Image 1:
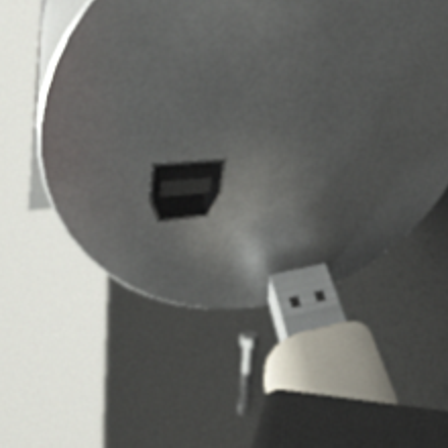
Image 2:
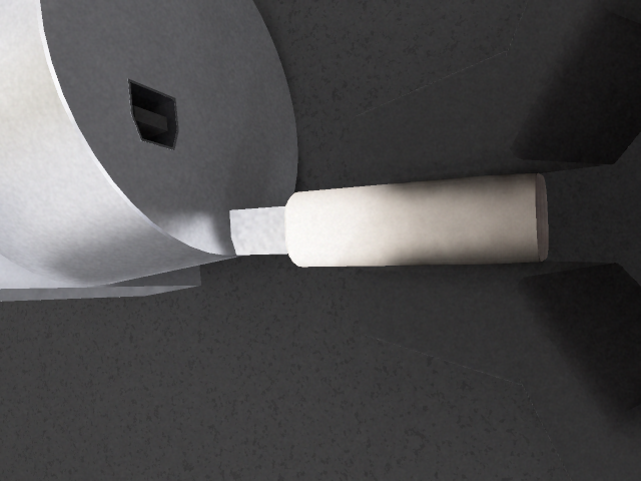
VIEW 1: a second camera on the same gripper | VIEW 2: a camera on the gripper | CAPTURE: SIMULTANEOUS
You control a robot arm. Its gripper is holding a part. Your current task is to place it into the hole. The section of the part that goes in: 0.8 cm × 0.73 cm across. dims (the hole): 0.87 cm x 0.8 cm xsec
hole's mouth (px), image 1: (186, 190)
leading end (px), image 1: (295, 286)
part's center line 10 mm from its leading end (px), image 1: (313, 343)
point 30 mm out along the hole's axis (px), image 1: (230, 352)
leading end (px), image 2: (244, 232)
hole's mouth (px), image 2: (155, 117)
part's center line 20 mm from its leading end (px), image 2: (353, 226)
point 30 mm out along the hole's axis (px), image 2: (337, 46)
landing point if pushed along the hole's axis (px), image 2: (236, 234)
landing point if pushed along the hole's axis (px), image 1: (292, 279)
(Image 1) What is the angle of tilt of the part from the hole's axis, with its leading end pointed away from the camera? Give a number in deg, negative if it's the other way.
-8
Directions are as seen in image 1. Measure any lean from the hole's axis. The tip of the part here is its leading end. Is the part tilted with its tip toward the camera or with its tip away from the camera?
It's tilted 8° with its tip toward the camera.
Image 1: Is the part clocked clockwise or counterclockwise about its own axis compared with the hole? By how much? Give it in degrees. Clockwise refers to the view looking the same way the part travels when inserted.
6° counterclockwise
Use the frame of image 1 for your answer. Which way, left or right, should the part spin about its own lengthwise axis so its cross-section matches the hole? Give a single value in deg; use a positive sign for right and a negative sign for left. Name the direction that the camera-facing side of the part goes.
6
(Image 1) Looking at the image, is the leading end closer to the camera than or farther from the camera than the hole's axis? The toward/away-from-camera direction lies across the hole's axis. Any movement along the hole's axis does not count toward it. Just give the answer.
farther
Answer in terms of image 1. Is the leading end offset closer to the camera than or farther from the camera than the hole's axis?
farther
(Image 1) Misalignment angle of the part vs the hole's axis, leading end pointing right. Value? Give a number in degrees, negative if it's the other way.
3
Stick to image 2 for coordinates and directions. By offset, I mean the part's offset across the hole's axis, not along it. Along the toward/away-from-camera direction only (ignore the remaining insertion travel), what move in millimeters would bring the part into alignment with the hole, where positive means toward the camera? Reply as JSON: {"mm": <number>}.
{"mm": 10}
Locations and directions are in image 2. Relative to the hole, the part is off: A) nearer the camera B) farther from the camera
B
